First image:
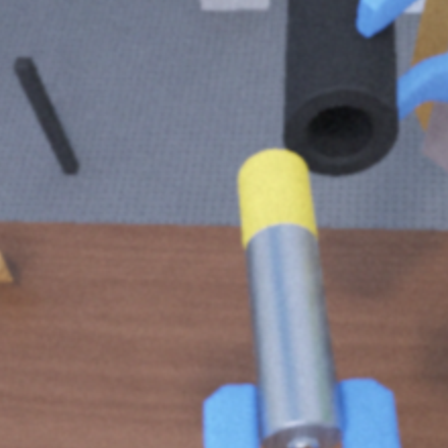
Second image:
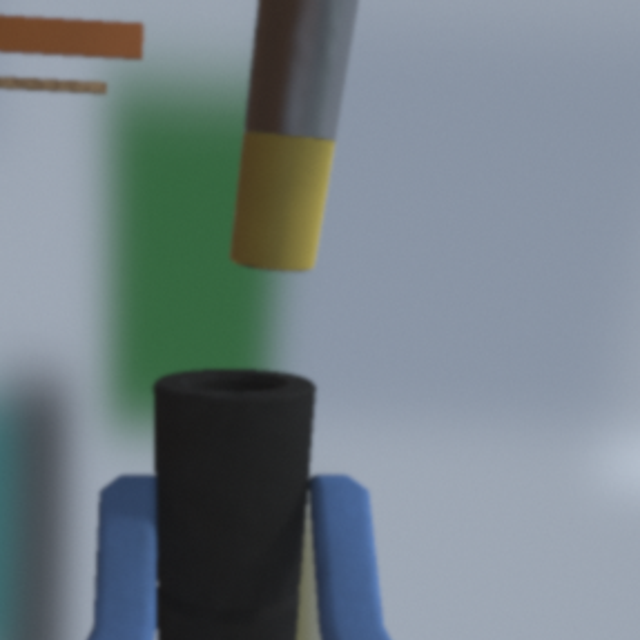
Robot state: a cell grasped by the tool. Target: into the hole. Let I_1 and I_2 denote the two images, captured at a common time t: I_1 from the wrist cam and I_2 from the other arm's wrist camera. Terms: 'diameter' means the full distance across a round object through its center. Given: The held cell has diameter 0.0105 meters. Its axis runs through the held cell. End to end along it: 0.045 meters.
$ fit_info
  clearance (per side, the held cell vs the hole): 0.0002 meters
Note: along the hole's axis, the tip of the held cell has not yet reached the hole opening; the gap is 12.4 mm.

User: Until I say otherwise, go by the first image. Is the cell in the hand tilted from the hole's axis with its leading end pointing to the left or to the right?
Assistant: left

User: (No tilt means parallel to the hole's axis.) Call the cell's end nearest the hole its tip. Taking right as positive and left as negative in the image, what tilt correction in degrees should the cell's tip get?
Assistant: 6.9°

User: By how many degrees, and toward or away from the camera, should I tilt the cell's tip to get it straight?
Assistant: 4.5 degrees, toward the camera.

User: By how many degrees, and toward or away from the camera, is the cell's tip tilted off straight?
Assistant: 4.5 degrees, away from the camera.

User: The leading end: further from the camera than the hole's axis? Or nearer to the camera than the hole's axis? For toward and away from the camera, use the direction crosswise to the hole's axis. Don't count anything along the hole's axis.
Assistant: nearer

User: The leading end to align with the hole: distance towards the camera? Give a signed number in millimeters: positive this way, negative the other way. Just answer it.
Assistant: -5
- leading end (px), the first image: [273, 176]
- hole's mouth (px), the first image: [340, 136]
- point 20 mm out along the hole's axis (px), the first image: [340, 239]
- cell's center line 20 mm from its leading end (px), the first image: [285, 284]
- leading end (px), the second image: [271, 265]
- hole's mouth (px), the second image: [234, 381]
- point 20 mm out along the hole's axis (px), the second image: [240, 190]
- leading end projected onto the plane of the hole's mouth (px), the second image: [266, 366]
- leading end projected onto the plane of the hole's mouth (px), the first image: [275, 113]

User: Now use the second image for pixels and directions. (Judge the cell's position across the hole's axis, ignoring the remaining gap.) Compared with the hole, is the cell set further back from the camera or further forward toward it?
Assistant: Further back

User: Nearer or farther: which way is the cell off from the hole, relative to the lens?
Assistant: Farther
